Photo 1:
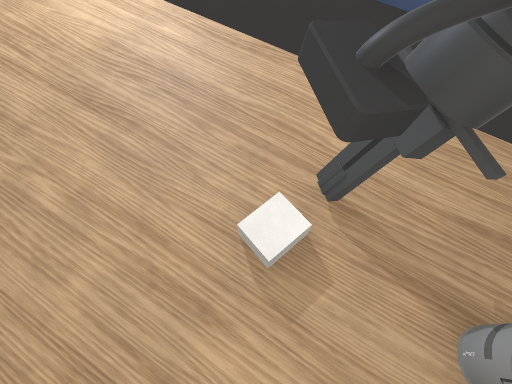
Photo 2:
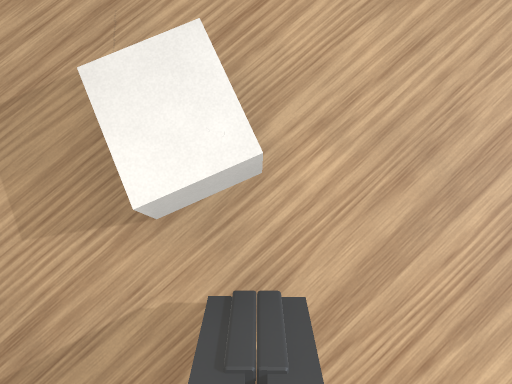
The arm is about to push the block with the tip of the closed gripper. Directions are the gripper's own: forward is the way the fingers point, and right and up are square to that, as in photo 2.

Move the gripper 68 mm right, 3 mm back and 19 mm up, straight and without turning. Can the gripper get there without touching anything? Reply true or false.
true

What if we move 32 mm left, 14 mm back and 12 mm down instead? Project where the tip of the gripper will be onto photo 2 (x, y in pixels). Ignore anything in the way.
(143, 378)

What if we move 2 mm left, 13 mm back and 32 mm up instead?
(250, 232)

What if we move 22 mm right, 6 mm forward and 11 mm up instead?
(328, 274)
